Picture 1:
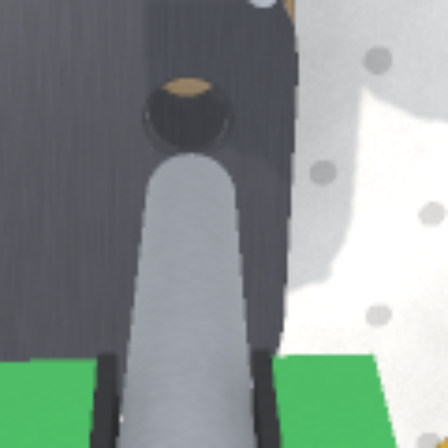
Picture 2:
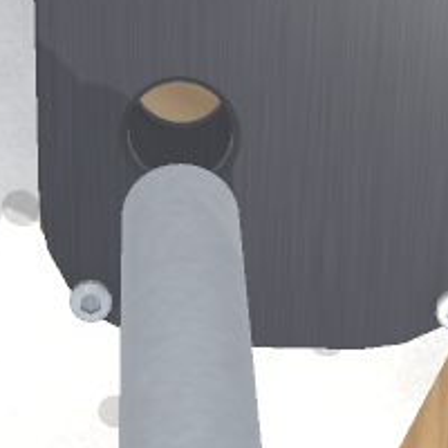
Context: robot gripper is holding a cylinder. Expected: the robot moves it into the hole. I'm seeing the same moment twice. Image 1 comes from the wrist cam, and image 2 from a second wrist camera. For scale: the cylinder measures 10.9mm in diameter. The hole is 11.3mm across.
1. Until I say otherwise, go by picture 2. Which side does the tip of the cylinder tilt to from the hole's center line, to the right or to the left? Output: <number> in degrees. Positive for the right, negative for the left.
-1

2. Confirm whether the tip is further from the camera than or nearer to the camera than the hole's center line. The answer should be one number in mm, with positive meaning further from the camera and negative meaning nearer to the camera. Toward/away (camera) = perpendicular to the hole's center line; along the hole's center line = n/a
-0.1

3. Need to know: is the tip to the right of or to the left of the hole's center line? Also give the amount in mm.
0.0 mm

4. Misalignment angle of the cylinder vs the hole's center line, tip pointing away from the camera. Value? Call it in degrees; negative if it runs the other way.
-7

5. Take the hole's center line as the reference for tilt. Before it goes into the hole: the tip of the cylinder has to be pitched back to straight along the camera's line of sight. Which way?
Away from the lens
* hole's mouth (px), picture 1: (188, 118)
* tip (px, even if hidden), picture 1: (190, 195)
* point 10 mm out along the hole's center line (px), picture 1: (189, 145)
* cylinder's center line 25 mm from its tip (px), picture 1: (189, 260)
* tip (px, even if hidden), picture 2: (180, 214)
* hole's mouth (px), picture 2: (180, 136)
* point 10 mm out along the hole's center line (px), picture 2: (180, 164)
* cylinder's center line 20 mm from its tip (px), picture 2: (184, 318)
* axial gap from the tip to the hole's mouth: 26.3 mm
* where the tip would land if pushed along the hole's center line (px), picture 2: (180, 135)
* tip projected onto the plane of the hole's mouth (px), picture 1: (188, 119)
